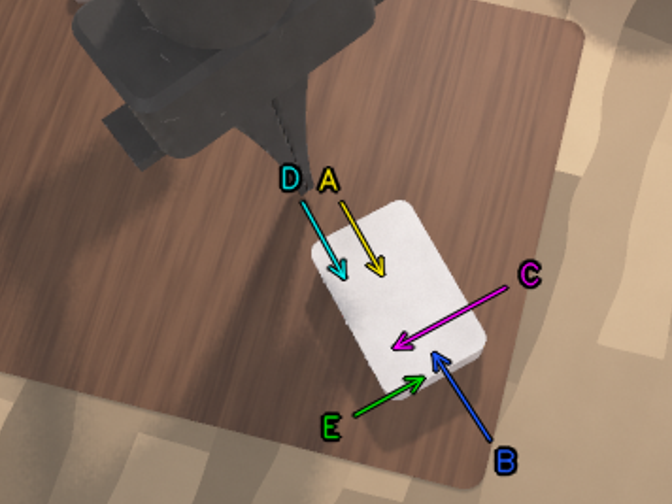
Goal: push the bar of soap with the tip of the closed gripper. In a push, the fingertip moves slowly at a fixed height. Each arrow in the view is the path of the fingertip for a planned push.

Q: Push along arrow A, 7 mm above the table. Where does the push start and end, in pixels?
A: From [341, 202] to [382, 274]

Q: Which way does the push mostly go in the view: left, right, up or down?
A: down

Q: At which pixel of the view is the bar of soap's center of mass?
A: [398, 301]

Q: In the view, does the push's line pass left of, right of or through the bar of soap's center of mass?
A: Through it

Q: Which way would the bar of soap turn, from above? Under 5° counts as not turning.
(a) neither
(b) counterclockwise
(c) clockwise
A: a
